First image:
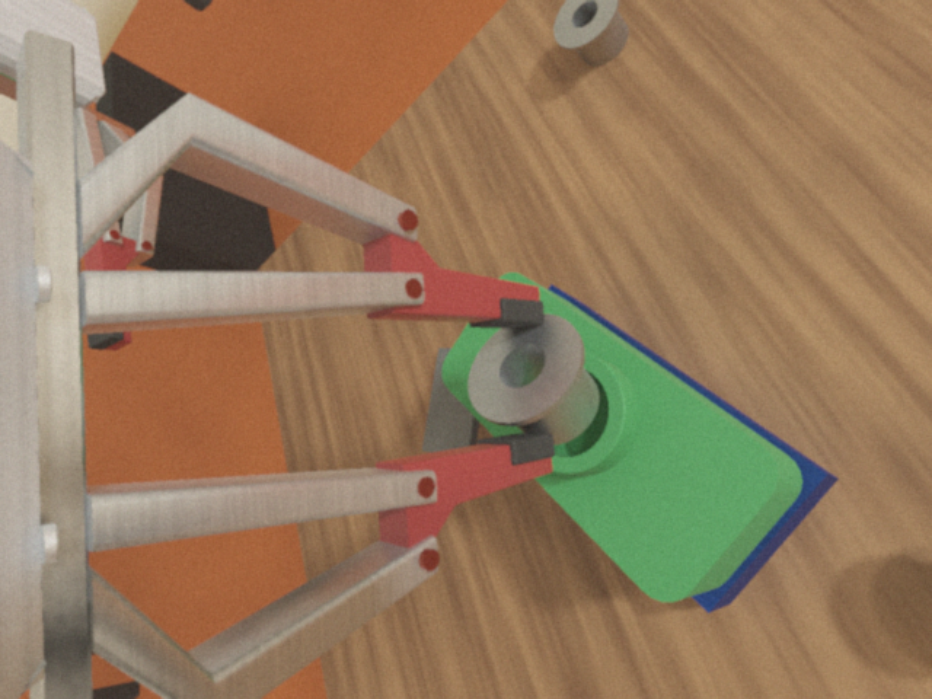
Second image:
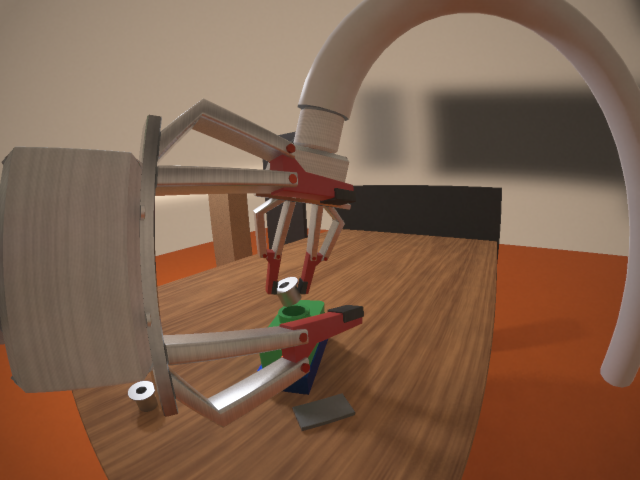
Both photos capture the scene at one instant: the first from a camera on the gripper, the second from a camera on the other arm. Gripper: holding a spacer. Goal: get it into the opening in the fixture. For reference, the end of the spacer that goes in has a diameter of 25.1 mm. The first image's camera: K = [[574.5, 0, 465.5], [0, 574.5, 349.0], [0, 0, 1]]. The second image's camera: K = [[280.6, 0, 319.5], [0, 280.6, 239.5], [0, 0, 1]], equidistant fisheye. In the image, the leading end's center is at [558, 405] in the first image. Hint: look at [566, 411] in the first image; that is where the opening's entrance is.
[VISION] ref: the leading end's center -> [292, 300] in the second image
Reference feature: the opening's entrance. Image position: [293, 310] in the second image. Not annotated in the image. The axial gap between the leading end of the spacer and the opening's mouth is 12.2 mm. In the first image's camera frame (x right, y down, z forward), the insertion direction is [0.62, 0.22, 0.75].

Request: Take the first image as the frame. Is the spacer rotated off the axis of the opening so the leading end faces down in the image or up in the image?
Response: Down

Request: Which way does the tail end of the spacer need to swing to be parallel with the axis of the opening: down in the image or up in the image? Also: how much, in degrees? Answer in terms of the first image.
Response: 20° down

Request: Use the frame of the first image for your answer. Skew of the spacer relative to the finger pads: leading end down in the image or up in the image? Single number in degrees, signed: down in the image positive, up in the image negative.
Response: +33

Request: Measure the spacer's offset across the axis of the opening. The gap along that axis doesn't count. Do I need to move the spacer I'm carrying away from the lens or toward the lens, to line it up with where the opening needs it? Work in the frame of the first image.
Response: I need to move it away from the lens.

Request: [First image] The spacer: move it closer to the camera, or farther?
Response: Farther
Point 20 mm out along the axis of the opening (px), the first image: [531, 401]
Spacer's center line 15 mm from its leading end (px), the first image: [534, 379]
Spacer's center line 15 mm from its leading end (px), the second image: [286, 290]
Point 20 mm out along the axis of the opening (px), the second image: [292, 295]
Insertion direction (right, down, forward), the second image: [0.05, 0.98, 0.21]
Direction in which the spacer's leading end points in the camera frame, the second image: [0.37, 0.87, 0.32]
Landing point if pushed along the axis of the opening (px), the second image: [292, 309]
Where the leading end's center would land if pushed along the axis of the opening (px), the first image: [578, 411]
